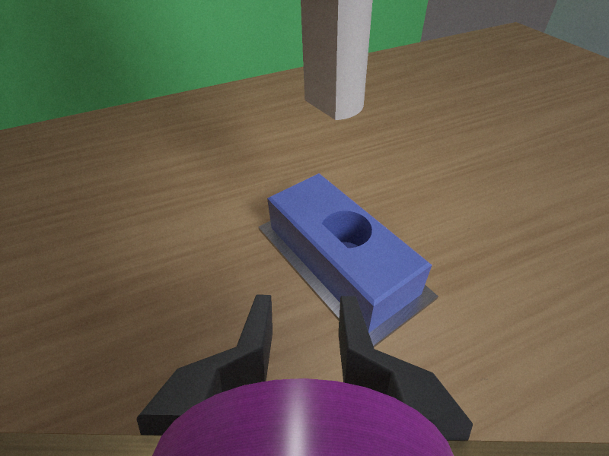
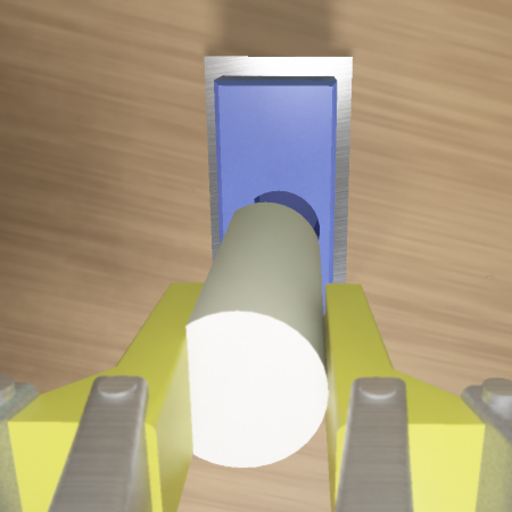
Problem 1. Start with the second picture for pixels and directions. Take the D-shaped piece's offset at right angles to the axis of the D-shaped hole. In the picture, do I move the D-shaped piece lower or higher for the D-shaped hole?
Move it lower in the picture.
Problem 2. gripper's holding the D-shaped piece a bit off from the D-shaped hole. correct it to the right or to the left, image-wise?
to the right
